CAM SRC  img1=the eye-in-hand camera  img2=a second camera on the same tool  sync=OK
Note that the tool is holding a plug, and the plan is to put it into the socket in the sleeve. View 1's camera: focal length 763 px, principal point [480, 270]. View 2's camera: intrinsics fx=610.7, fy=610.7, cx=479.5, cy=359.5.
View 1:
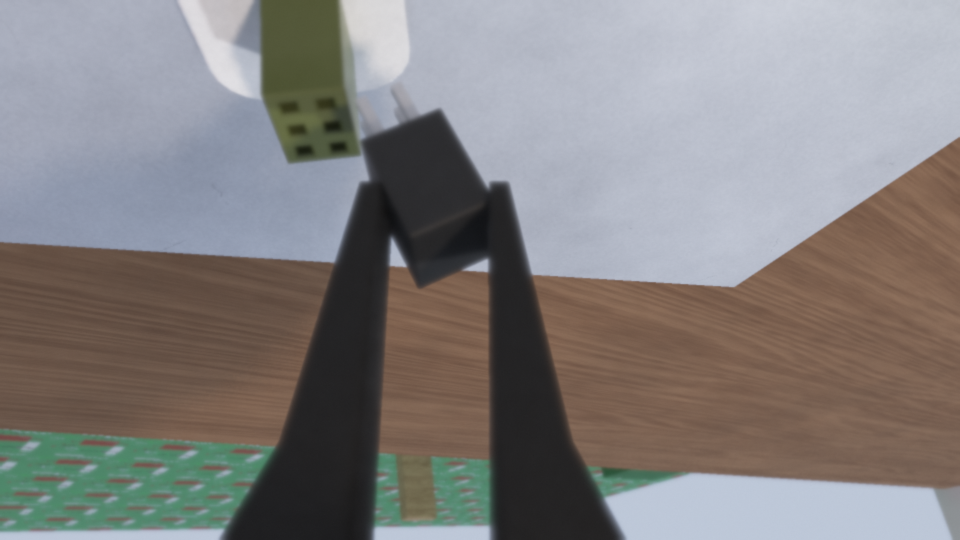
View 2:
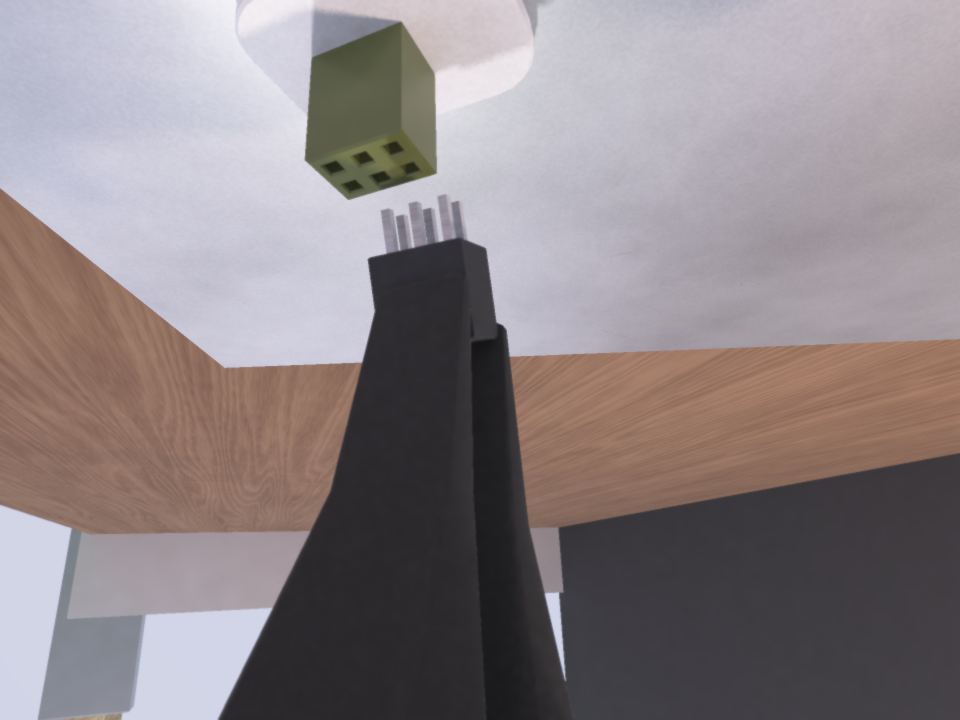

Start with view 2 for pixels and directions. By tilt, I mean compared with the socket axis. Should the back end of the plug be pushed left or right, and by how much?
Left, 8.1°
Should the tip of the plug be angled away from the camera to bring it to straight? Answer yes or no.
yes
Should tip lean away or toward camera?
away
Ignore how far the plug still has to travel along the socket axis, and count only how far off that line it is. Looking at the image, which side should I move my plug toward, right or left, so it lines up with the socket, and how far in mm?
Left, 8 mm
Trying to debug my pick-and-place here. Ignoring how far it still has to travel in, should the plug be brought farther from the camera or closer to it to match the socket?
Closer
